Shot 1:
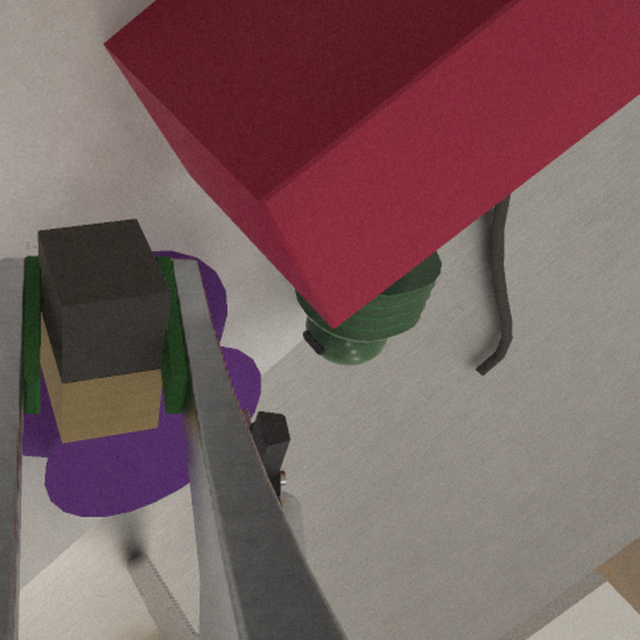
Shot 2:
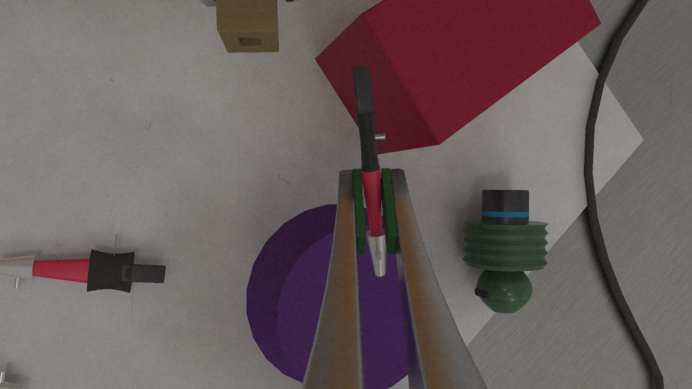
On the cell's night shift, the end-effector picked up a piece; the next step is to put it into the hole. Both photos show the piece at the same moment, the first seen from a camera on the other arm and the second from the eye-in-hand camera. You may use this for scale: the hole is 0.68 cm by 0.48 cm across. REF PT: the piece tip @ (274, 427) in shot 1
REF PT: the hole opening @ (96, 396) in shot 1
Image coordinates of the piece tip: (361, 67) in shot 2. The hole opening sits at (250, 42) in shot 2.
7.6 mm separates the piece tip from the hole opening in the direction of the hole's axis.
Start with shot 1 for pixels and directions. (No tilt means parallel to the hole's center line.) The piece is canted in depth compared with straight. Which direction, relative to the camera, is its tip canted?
Toward the camera
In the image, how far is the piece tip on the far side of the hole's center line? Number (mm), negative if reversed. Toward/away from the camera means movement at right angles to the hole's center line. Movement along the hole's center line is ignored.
6.3
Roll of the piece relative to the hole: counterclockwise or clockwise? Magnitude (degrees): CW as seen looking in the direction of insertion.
9 degrees counterclockwise
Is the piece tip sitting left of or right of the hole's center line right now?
Right
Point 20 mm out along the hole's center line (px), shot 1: (93, 487)
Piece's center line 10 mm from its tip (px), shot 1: (264, 460)
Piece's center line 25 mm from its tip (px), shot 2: (371, 174)
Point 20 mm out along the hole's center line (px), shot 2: (253, 127)
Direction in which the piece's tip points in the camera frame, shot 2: [-0.10, -0.98, -0.17]
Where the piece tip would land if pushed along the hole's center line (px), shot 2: (359, 34)
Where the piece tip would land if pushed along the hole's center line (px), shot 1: (282, 391)
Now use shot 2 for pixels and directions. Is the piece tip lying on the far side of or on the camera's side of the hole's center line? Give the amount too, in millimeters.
3.7 mm to the camera's side
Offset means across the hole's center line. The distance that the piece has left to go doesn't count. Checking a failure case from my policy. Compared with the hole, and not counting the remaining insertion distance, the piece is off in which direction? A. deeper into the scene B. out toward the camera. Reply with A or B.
B
